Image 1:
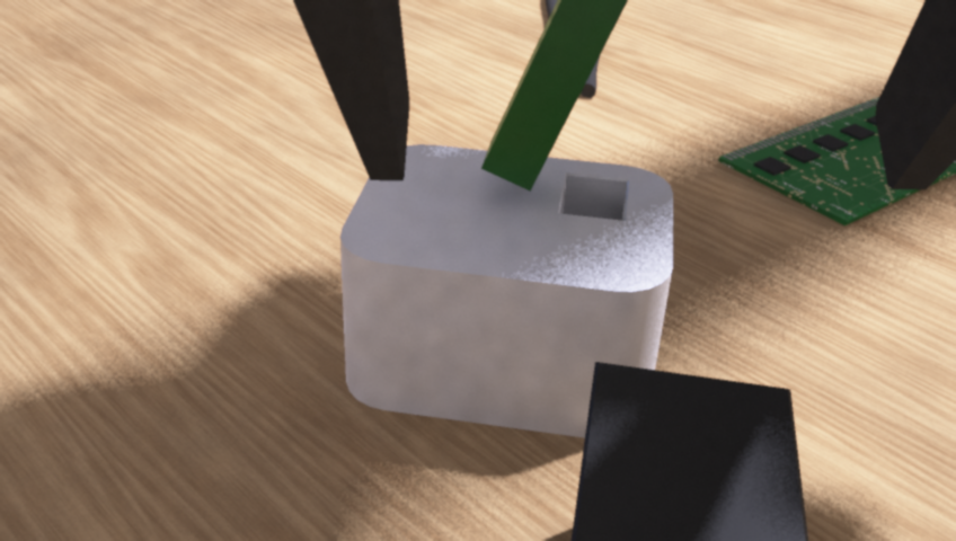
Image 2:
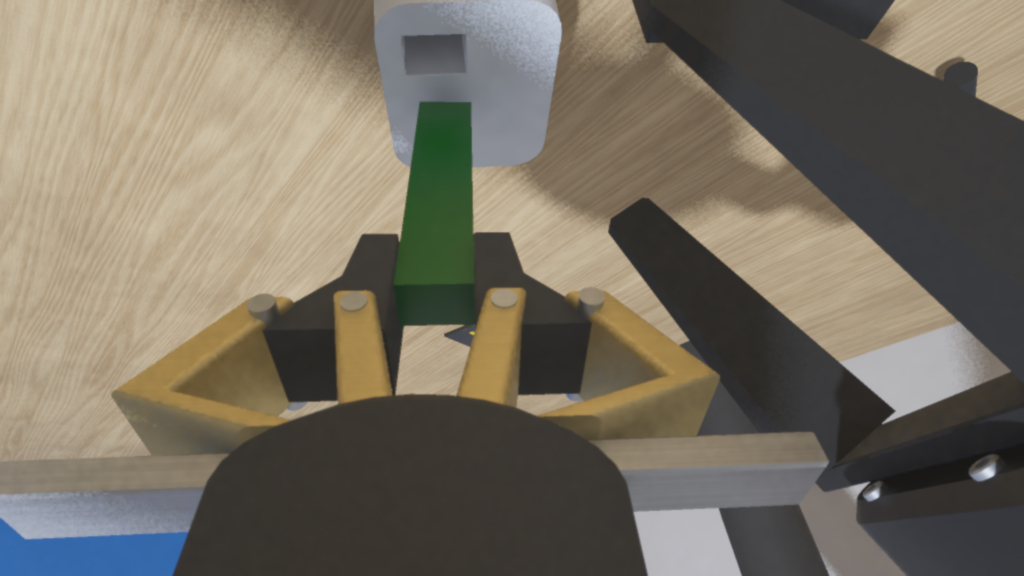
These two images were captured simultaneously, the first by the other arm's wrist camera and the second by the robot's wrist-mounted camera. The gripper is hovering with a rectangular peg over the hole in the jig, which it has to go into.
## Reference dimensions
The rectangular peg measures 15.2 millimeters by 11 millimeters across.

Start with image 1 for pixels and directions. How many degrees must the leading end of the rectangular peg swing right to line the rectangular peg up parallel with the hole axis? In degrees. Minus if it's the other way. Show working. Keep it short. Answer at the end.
Leading end at (510, 165)
30 mm back along its center line: (573, 37)
If it were straight, that would be at (518, 26)
The difference has a component of 54.8 px right
At about 5.18 px/mm, that's 54.8 / 5.18 = 10.6 mm
Its tail end leans asin(10.6 / 30) = 21° that way, so its leading end points left
Final answer: 21
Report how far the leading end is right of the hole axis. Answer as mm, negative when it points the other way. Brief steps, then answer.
Leading end at (510, 165), hole at (594, 195)
Gap along the axis ≈ 6.1 mm
Pushed straight in, it lands at (508, 191)
Its miss has a component of 86.3 px left
Scale that way ≈ 4.74 px/mm
Offset = 86.3 / 4.74 = 18.2 mm
Final answer: -18.2
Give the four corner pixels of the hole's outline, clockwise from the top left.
(567, 173), (627, 180), (624, 219), (559, 212)
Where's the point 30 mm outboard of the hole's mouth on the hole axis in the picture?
(610, 61)
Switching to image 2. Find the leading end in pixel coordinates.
(446, 119)
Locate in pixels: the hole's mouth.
(435, 55)
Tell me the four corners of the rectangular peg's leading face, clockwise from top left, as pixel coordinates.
(419, 101), (471, 101), (471, 136), (422, 136)
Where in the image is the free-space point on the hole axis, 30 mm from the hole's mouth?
(441, 137)
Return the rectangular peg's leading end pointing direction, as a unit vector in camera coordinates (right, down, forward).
[-0.06, -0.66, 0.75]
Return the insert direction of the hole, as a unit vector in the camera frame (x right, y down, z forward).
[-0.12, -0.88, 0.46]
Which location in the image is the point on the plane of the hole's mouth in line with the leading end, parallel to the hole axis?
(445, 104)
